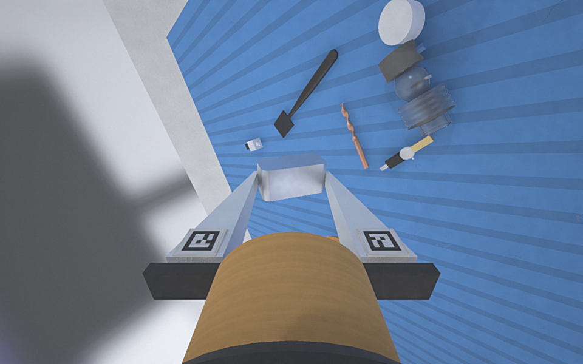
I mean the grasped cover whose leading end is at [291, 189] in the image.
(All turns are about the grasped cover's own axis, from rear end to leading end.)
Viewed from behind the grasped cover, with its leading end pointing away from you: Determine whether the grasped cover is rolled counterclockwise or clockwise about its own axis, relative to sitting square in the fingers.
Counterclockwise
